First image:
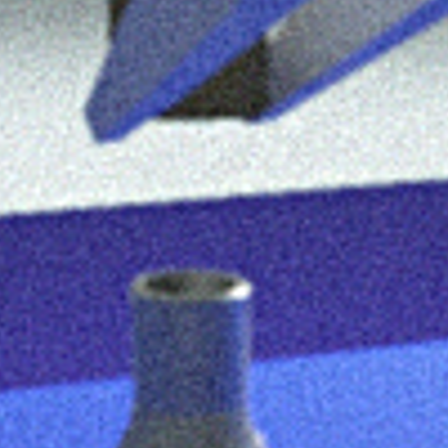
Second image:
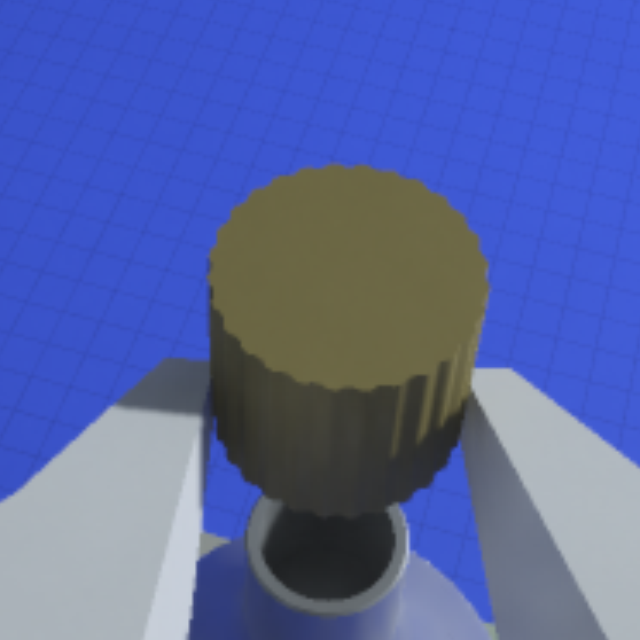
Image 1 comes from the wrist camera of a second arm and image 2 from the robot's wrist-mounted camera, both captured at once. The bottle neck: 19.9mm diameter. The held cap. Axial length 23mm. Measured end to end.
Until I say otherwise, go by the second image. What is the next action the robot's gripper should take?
It's lined up and straight, so push it straight on.
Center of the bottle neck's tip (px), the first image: (189, 283)
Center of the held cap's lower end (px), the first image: (189, 109)
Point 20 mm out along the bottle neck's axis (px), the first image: (189, 168)
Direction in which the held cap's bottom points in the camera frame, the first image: [0.00, 0.98, 0.18]
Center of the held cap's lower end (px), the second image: (337, 403)
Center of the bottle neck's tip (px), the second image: (327, 537)
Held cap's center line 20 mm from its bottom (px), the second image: (347, 291)
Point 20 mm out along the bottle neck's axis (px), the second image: (334, 451)
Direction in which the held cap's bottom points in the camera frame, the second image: [-0.04, 0.66, 0.75]
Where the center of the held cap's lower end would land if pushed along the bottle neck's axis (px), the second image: (326, 538)
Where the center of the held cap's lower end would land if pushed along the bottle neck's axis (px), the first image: (189, 284)
